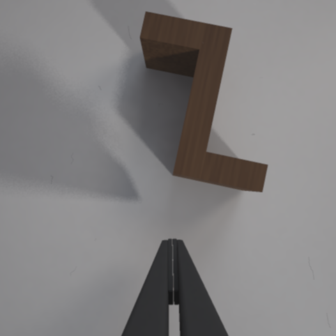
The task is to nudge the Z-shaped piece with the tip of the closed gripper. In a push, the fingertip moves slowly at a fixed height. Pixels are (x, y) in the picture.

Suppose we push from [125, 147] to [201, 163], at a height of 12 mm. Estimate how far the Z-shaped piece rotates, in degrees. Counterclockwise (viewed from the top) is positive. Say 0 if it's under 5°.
25
